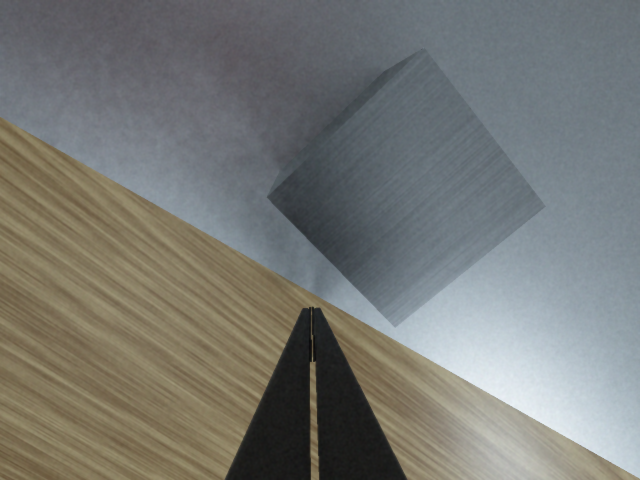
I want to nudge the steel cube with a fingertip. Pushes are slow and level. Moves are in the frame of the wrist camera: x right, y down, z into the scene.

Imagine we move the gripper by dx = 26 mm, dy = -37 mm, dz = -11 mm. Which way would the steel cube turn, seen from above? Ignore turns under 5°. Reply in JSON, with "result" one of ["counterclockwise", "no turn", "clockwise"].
{"result": "counterclockwise"}
